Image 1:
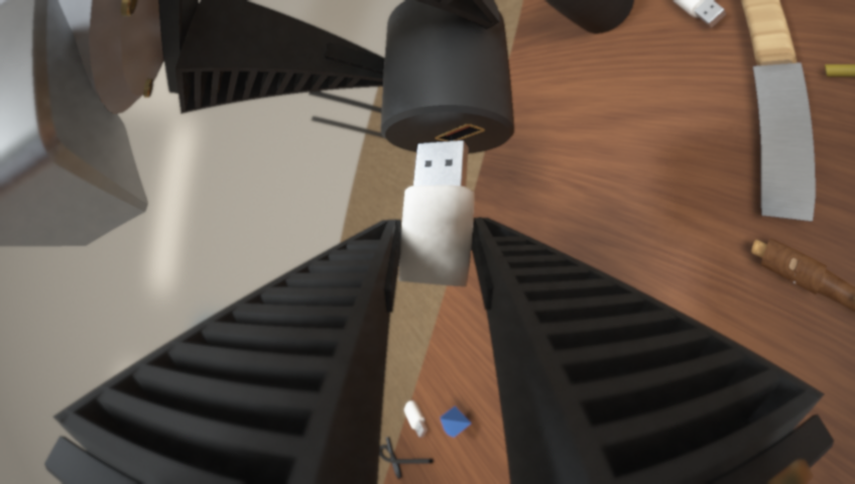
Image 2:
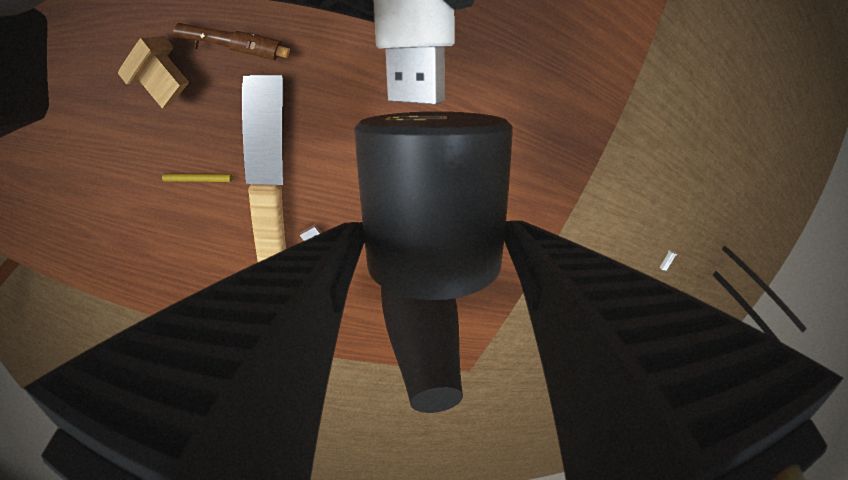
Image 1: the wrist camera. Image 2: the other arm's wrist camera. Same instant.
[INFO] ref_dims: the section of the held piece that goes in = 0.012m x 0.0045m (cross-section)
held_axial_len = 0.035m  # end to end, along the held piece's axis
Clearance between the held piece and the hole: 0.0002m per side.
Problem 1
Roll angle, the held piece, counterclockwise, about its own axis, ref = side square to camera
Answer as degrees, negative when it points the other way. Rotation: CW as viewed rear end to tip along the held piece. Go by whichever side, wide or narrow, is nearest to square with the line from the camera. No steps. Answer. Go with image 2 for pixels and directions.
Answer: -33
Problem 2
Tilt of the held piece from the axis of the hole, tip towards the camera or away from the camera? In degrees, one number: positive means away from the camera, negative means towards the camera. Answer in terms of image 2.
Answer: 6
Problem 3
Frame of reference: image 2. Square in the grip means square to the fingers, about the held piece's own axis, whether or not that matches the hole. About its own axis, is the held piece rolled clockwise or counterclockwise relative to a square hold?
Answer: Counterclockwise
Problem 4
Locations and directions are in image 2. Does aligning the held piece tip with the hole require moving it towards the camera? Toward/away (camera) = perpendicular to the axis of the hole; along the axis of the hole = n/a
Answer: No
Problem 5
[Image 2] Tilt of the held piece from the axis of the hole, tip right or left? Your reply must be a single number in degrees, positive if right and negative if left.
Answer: 1
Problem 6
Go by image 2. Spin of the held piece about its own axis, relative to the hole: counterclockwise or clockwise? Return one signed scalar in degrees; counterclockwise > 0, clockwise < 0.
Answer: -31
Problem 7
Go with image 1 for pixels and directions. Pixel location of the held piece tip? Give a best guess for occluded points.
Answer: (443, 145)
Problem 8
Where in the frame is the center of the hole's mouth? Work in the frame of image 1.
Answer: (459, 133)
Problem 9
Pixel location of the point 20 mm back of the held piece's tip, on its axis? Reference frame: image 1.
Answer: (437, 223)
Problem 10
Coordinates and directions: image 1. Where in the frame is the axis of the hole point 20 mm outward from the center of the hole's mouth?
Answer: (459, 208)
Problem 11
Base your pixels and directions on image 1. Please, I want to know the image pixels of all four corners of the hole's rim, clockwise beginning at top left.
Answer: (437, 138), (468, 125), (482, 129), (451, 141)
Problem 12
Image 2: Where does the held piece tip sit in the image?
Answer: (416, 101)
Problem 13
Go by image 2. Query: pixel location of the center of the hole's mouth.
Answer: (416, 117)
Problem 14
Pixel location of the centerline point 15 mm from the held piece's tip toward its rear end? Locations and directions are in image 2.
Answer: (413, 32)
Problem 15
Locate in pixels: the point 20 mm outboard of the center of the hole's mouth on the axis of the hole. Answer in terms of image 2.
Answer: (414, 33)
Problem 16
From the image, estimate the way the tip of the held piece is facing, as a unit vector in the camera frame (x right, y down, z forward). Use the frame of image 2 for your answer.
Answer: [0.02, 0.84, 0.54]
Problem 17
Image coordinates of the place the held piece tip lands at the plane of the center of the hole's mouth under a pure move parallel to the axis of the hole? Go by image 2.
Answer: (416, 120)
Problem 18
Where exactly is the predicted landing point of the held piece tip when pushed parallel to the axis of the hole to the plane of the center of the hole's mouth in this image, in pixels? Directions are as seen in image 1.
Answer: (443, 129)
